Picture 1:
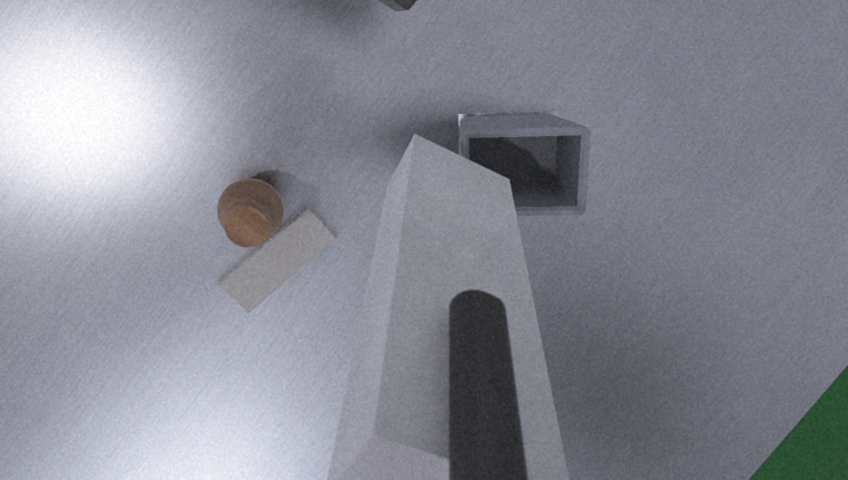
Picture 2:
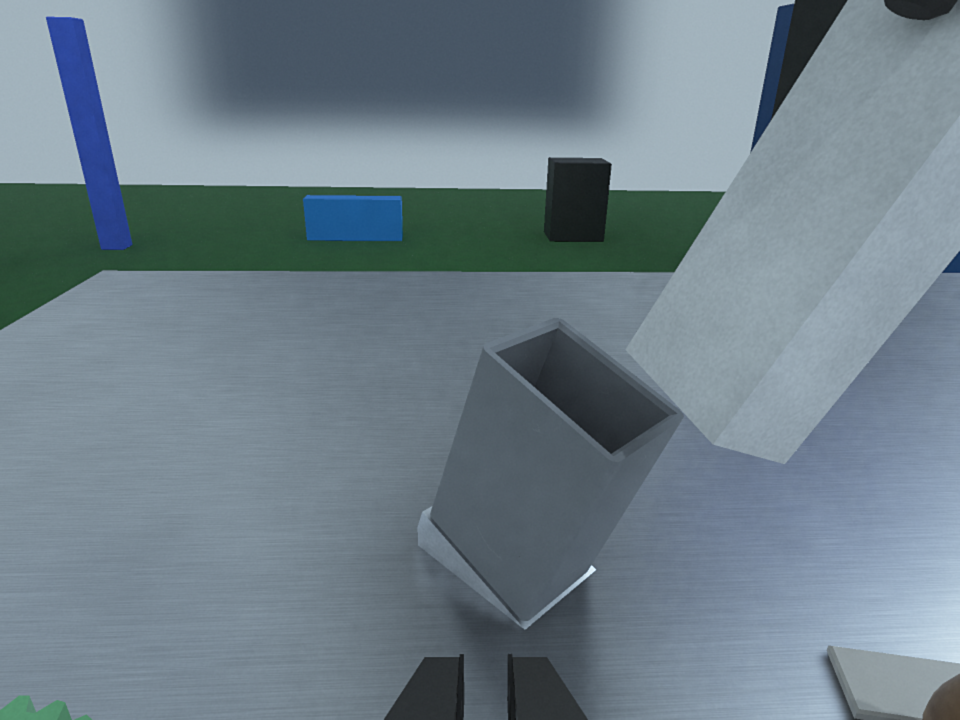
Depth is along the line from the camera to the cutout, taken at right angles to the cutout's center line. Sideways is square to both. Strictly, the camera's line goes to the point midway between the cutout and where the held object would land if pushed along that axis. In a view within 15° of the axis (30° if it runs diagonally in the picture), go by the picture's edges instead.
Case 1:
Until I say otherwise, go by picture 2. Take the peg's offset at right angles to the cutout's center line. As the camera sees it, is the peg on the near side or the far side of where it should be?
the near side
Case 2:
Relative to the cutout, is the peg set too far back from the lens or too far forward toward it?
Too far forward toward the lens, 7.5 mm.
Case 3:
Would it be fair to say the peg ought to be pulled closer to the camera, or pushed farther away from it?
pushed
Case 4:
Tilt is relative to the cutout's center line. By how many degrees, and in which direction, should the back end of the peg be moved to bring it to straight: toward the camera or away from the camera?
17.1°, toward the camera
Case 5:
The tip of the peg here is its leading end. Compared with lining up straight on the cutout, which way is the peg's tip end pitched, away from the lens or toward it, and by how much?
Toward the lens, 17.1°
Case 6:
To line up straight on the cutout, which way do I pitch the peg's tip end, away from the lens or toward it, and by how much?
Away from the lens, 17.1°
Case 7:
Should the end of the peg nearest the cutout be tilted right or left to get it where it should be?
right
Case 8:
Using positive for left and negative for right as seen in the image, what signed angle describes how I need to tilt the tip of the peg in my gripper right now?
-4.9°
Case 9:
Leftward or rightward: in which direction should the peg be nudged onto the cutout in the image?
Leftward
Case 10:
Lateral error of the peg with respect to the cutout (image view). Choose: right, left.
Right
